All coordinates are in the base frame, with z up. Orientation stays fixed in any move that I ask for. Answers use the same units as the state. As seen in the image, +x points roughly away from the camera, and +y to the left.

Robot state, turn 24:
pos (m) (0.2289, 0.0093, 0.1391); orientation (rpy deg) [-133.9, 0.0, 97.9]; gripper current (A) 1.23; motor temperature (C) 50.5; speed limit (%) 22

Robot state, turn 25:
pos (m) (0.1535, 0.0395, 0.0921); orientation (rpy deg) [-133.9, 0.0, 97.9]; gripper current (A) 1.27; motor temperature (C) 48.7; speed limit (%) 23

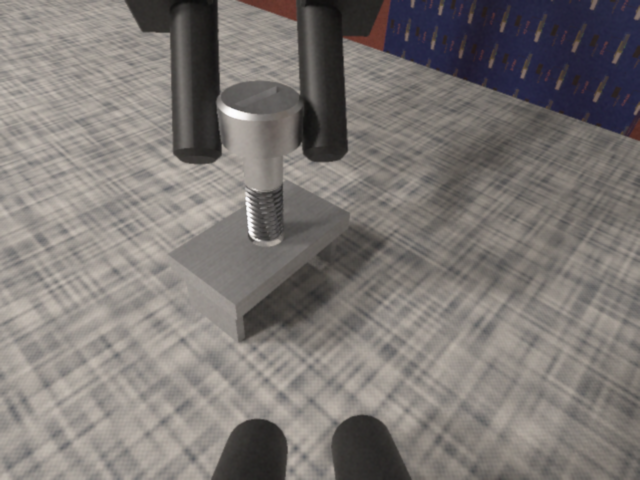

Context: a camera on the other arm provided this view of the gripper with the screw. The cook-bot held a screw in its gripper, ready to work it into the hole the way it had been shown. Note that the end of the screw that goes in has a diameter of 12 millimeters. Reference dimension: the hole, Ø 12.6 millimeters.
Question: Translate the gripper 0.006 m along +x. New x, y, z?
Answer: (0.1595, 0.0395, 0.0921)
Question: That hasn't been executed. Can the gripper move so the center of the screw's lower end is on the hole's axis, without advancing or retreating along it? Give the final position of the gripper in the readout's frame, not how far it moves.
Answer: (0.1535, 0.0394, 0.0921)
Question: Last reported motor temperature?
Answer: 48.7 C
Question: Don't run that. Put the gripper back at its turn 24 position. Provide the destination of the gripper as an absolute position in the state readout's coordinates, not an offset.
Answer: (0.2289, 0.0093, 0.1391)
